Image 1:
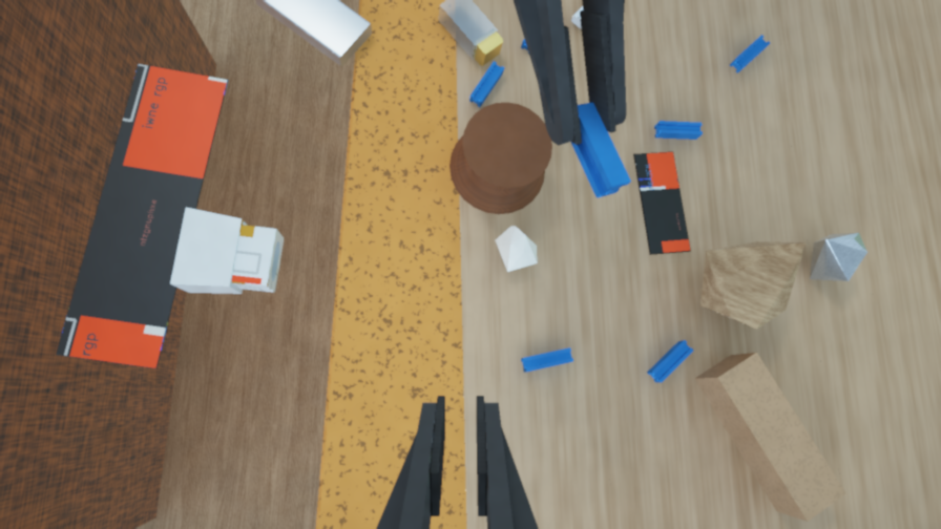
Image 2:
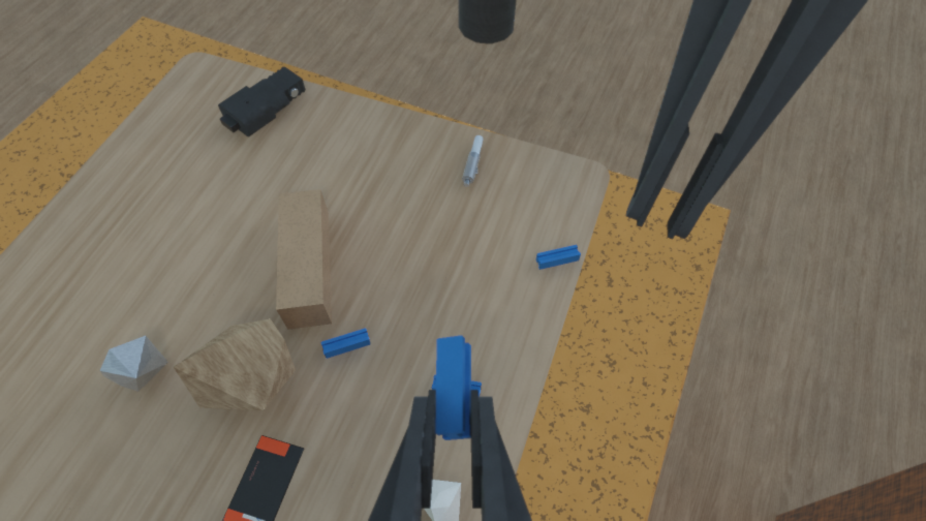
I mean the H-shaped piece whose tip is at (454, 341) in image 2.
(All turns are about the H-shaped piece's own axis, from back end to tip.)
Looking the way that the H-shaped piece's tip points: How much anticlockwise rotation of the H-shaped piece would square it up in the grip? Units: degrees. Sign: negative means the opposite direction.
-19
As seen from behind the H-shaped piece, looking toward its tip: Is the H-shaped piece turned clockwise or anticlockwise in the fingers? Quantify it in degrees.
19° anticlockwise
